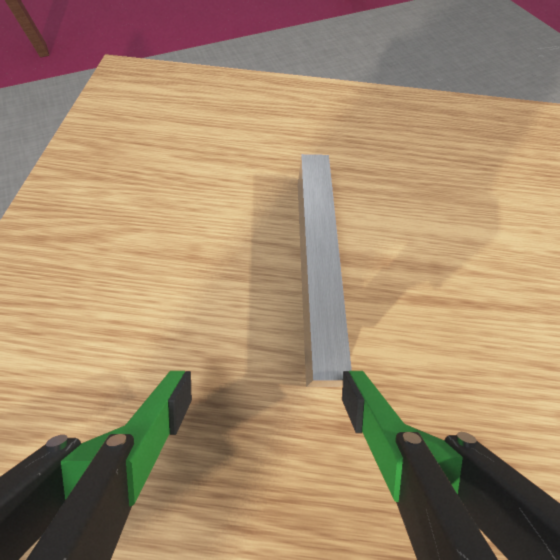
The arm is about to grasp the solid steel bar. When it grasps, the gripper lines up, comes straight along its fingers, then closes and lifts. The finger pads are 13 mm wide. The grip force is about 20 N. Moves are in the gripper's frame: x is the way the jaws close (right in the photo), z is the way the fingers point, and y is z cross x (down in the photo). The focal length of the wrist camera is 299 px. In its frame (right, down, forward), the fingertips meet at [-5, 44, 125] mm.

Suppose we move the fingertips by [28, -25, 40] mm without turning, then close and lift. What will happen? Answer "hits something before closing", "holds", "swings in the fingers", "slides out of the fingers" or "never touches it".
holds
